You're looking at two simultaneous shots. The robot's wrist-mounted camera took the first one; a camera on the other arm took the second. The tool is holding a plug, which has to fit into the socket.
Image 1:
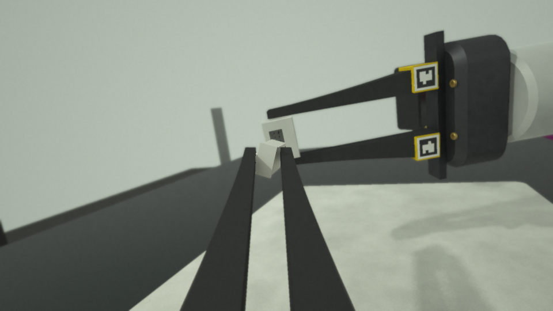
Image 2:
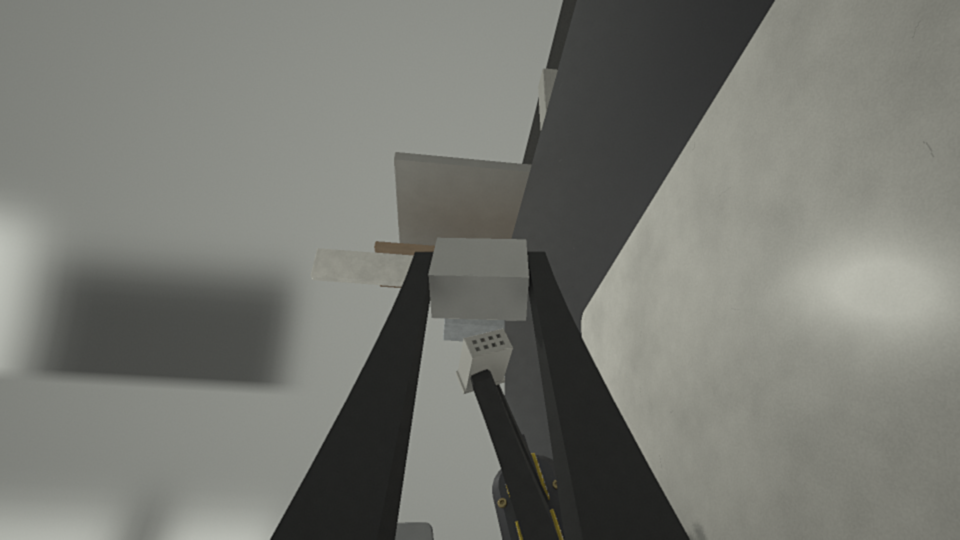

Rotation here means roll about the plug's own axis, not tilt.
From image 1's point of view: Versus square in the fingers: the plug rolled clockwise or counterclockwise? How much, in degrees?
13° clockwise

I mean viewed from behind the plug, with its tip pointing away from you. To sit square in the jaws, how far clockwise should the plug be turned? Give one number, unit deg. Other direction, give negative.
-13

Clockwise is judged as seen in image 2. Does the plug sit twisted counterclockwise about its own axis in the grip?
yes
